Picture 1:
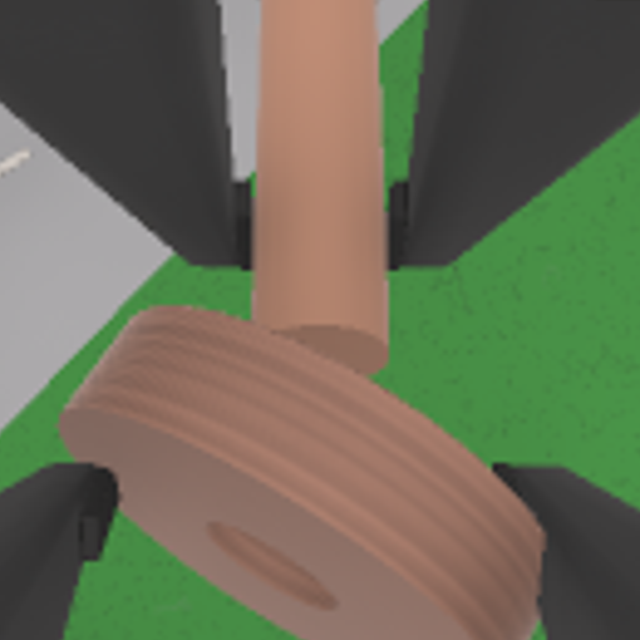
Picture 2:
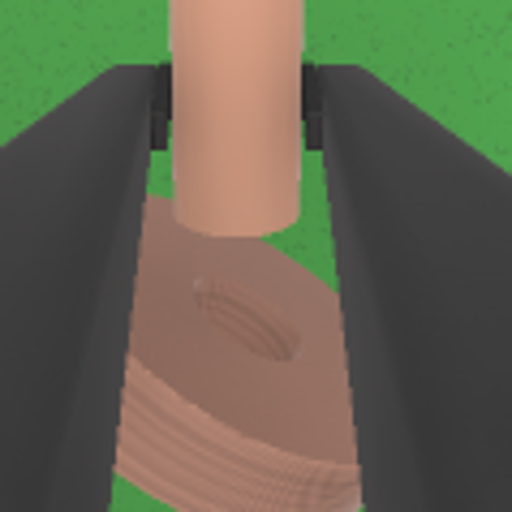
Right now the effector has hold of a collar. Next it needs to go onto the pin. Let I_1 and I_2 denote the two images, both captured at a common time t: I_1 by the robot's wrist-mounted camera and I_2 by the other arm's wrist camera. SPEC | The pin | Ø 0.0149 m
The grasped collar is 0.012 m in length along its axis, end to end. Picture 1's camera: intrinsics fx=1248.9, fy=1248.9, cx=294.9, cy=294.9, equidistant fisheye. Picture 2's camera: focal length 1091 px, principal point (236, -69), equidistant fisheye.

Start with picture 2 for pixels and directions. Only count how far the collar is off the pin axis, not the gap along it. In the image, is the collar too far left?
No
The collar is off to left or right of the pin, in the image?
Right
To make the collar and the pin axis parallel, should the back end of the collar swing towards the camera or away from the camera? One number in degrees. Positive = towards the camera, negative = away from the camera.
0
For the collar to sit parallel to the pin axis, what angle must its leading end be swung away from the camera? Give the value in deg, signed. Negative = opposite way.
0
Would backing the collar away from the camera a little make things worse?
No
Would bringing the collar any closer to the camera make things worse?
Yes
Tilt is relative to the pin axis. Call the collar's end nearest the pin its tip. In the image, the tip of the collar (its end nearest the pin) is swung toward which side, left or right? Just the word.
right
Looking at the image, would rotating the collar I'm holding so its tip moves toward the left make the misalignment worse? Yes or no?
No
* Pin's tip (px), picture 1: (320, 356)
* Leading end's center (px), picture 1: (335, 467)
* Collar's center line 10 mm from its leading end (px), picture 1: (282, 548)
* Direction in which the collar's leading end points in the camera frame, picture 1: [0.52, -0.75, 0.40]
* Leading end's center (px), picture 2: (248, 317)
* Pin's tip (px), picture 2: (236, 211)
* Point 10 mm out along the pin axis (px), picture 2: (236, 285)
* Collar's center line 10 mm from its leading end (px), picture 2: (206, 375)
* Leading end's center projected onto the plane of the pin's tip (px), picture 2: (248, 218)
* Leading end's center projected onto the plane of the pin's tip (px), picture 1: (334, 347)
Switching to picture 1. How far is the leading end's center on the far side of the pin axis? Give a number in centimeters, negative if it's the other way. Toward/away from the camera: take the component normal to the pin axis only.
-0.21
